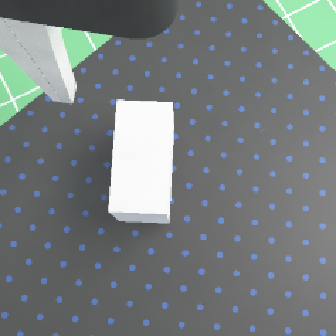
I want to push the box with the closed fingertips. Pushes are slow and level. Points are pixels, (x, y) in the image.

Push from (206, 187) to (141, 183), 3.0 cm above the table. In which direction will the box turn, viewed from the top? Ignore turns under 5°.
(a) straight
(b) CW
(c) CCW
b

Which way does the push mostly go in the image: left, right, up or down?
left
